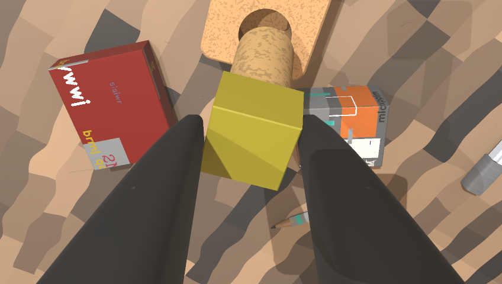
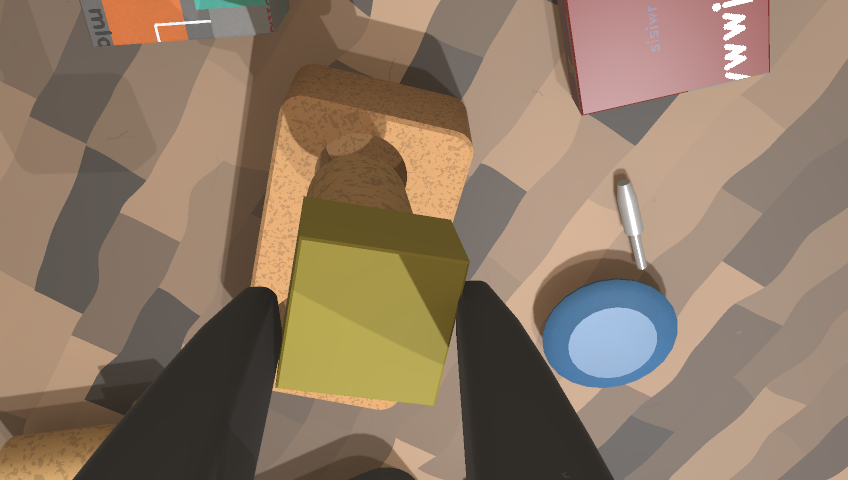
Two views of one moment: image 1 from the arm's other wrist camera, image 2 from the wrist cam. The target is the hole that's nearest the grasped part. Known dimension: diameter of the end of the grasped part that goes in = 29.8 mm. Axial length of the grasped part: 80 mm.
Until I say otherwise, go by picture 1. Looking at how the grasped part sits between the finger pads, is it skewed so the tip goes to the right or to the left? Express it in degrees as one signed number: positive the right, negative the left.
6.4

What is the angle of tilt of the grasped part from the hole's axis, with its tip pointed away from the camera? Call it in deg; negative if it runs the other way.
-8.0

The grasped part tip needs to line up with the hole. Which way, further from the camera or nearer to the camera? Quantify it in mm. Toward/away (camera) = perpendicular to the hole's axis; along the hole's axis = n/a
2.4 mm nearer

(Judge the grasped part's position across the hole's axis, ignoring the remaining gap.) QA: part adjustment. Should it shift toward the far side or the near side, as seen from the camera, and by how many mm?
Near side, 2.4 mm

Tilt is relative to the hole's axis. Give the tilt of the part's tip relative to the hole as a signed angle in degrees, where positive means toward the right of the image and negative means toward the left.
+7.3°
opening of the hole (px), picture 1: (265, 35)
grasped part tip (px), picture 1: (265, 53)
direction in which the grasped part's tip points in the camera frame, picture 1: [0.11, -0.62, 0.77]
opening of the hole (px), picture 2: (361, 176)
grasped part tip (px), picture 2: (356, 202)
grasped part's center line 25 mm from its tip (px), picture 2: (360, 231)
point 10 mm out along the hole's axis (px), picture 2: (359, 189)
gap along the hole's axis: 23.3 mm
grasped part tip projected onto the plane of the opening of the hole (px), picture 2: (361, 169)
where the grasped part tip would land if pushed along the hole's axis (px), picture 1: (264, 39)

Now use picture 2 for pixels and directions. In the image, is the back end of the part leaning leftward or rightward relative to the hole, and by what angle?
Rightward, 4.6°

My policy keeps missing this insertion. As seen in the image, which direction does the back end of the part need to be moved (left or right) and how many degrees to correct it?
Left, 4.6 degrees
